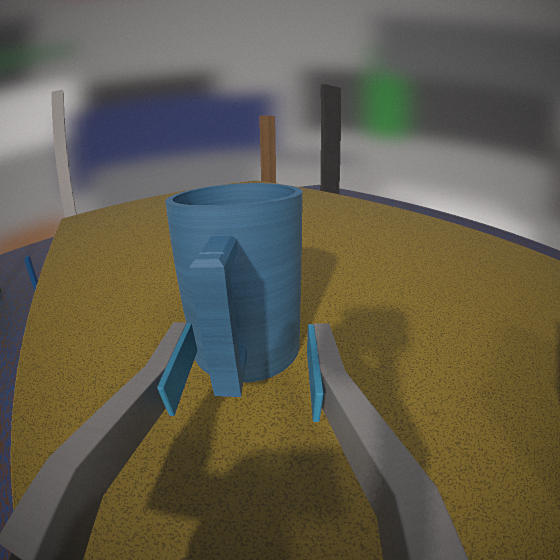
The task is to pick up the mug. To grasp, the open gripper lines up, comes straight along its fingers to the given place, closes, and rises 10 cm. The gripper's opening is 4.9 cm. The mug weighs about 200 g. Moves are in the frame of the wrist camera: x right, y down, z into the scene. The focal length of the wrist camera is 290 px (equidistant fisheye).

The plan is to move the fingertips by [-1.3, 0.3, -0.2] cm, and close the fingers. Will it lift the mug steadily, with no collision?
Yes

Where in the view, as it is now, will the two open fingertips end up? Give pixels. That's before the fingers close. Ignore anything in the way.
[166, 343] and [276, 346]

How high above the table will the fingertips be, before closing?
4.1 cm

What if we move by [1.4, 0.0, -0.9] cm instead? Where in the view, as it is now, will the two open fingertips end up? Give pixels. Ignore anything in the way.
[221, 342] and [344, 342]

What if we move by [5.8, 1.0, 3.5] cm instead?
[317, 343] and [400, 340]

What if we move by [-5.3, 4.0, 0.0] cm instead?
[106, 404] and [192, 417]

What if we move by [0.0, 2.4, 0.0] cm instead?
[197, 388] and [306, 391]

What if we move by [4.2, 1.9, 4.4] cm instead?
[287, 355] and [369, 352]

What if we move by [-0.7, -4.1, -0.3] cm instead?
[177, 242] and [291, 239]

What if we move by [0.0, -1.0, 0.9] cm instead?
[200, 313] and [305, 313]

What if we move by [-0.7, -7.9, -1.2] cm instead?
[176, 153] and [291, 146]
